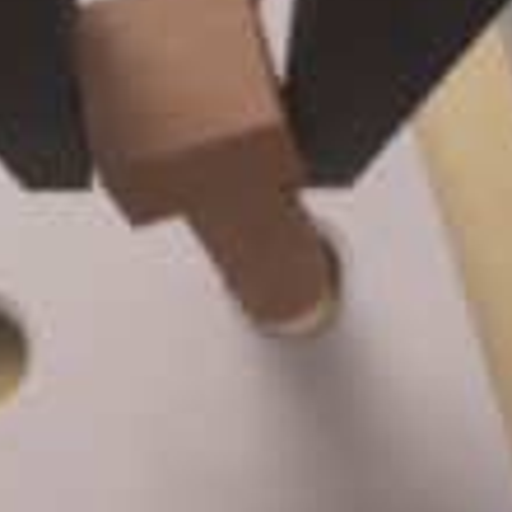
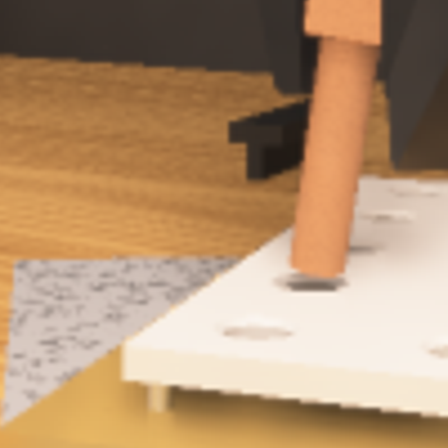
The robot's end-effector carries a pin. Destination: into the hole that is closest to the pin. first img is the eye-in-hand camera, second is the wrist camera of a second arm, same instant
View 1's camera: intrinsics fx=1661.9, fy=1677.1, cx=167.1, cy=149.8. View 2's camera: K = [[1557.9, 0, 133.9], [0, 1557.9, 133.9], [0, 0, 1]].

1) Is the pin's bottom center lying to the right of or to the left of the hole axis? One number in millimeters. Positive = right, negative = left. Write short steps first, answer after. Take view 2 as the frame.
Bottom at [316, 267], hole at [310, 282]
Gap along the axis ≈ 3.2 mm
Pushed straight in, it lands at [316, 282]
Its miss has a component of 6.6 px right
Scale that way ≈ 4.65 px/mm
Offset = 6.6 / 4.65 = 1.4 mm
Answer: 1.4

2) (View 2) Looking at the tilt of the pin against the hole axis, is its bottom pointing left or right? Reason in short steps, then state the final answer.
Bottom at [316, 267]
50 mm back along its center line: [350, 40]
If it were straight, that would be at [320, 36]
The difference has a component of 30.5 px right
At about 4.79 px/mm, that's 30.5 / 4.79 = 6.4 mm
Its back end leans asin(6.4 / 50) = 7° that way, so its bottom points left
Answer: left

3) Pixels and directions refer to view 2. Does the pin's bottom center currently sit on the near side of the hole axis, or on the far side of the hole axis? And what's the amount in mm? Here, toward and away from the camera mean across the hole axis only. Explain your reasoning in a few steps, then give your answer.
View 2: bottom at [316, 267], hole at [310, 282]
View 1: bottom at [279, 273], hole at [288, 274]
Let g be the gap along the axis, d the offset away from view 2's camera, and s the offset to the right in view 2
s ≈ 1.4 mm
In view 2 it looks 3.2 mm out along the axis: 0.97 g + 0.23 d = 3.2
In view 1 it looks 0.0 mm out along the axis: 0.27 g - 0.82 d - 0.5 s = 0.0
Solving: g = 3.2 mm, d = 0.2 mm
Answer: far side, 0.2 mm

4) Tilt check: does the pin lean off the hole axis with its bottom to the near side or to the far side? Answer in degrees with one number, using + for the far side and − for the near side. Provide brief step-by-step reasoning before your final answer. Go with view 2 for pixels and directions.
If it were straight, the pin would be seen about 77° from end-on
It's seen about 73° from end-on
Its back end leans 77 - 73 = 4° to the near side, so its bottom points to the far side
Answer: 4
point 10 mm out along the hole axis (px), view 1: [289, 250]
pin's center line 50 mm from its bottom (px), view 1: [201, 128]
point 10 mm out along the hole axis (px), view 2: [310, 237]
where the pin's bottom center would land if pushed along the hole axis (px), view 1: [279, 280]
